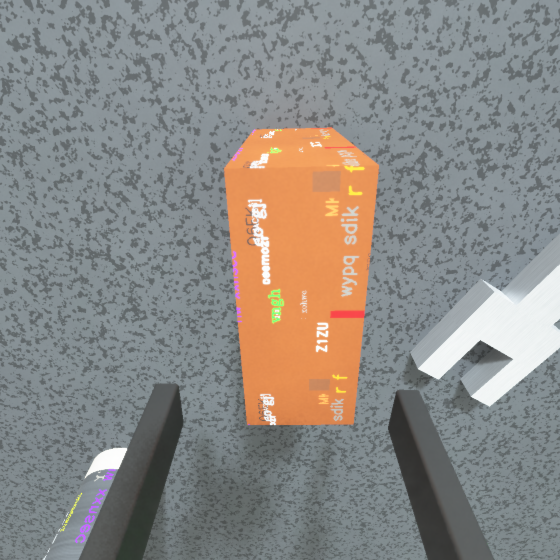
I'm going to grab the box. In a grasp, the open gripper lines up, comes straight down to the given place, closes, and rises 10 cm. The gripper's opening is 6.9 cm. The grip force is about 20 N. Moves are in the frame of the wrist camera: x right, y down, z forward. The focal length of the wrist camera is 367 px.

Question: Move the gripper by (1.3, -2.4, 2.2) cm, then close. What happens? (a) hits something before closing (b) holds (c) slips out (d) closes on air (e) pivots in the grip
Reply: b

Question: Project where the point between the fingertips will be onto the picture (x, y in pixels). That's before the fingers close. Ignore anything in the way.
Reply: (319, 326)

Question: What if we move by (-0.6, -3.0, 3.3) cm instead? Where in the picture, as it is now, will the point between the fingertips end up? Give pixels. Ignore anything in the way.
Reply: (270, 307)

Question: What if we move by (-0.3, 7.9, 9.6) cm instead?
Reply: (278, 485)

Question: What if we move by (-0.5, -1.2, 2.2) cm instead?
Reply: (273, 357)
